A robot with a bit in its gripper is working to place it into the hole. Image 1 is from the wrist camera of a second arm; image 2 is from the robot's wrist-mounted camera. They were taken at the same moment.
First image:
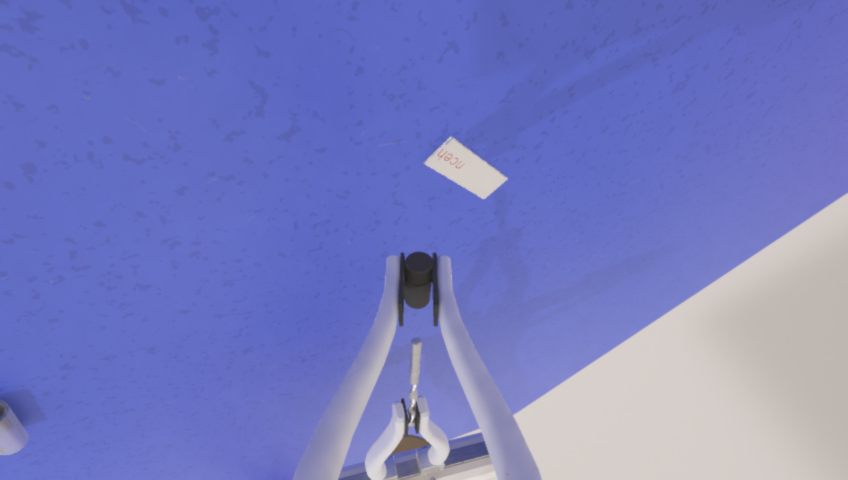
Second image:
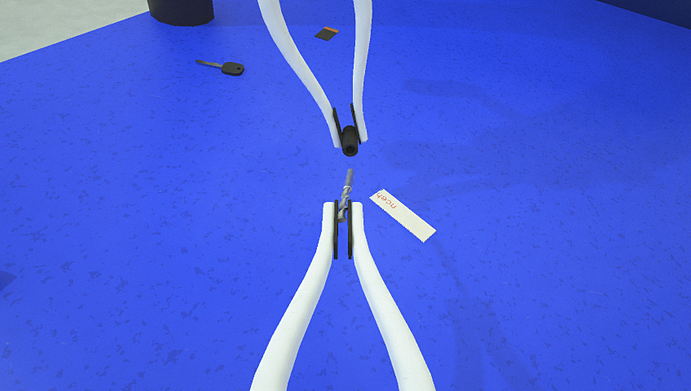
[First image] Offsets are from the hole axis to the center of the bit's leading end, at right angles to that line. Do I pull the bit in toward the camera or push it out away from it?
Push it out away from the camera, 3.6 mm.
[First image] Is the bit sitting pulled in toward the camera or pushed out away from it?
Pulled in toward the camera, 3.6 mm.
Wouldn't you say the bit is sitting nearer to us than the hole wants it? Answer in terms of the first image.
Yes
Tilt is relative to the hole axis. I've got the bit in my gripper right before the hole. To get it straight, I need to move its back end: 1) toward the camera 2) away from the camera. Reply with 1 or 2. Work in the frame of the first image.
2
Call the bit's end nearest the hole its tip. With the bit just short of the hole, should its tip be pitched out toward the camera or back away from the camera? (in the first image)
Out toward the camera
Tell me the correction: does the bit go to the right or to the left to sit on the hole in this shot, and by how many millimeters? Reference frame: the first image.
To the left, 0.9 millimeters
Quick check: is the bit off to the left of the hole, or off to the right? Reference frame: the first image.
It's off to the right.
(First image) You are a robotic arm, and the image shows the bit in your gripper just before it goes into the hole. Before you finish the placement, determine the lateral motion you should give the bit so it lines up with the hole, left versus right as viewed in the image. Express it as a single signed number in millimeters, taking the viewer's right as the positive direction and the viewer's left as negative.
-0.9 mm
